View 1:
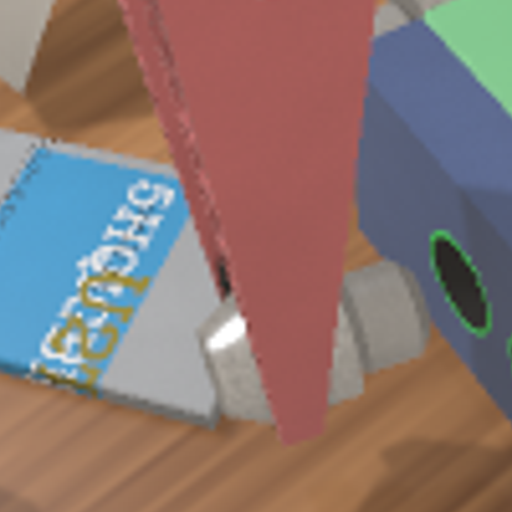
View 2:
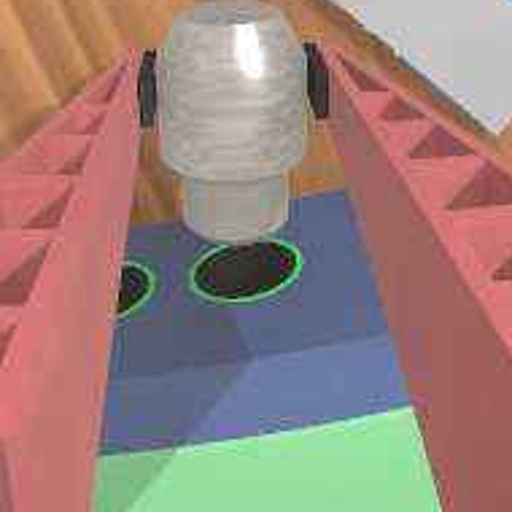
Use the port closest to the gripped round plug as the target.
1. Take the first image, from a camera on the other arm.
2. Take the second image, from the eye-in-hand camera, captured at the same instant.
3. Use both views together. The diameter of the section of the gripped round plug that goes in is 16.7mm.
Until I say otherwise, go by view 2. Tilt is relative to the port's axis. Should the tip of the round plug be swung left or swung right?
It should be swung right.
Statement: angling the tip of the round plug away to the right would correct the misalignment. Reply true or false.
true
